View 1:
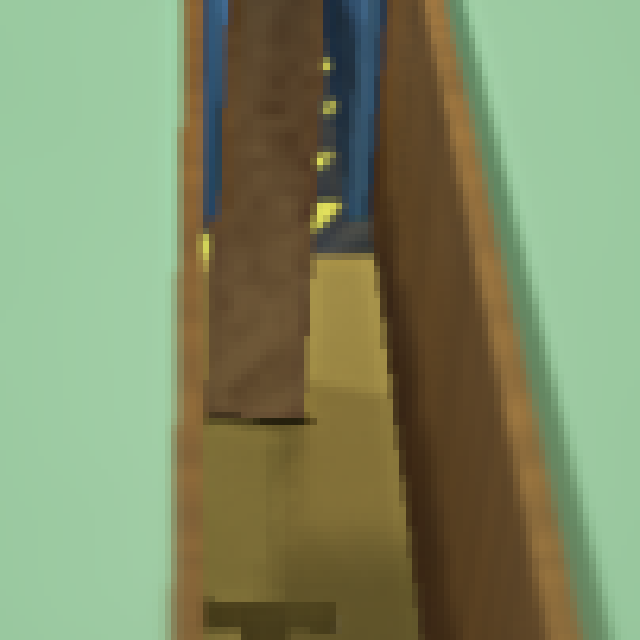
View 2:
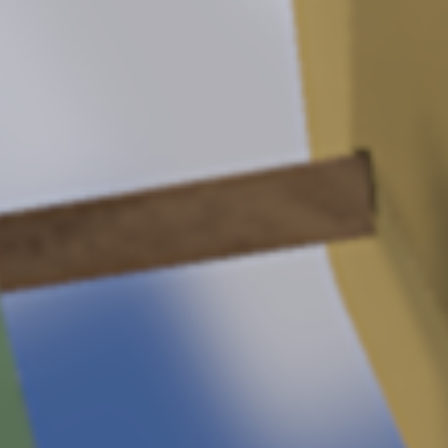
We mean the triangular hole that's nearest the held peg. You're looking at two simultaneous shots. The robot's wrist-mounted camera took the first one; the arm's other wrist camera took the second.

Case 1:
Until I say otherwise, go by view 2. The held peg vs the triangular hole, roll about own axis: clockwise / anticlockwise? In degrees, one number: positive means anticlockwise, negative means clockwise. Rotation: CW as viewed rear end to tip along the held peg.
0
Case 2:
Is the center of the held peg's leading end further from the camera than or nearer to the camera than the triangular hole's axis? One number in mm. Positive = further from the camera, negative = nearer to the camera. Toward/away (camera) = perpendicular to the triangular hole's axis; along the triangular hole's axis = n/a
+0.1
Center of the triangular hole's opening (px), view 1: (253, 403)
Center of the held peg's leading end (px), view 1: (253, 400)
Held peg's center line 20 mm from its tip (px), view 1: (262, 170)
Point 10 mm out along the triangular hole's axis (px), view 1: (259, 292)
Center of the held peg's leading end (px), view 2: (363, 181)
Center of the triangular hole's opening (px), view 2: (365, 181)
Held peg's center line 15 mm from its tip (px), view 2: (169, 213)
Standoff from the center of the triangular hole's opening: 0.2 mm
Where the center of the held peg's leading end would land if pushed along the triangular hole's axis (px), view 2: (365, 181)
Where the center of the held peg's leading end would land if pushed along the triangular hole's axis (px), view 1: (253, 402)
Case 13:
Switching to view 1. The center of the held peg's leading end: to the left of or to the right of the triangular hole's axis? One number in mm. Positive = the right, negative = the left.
-0.1
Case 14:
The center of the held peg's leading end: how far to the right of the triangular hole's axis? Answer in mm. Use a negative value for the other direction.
-0.1
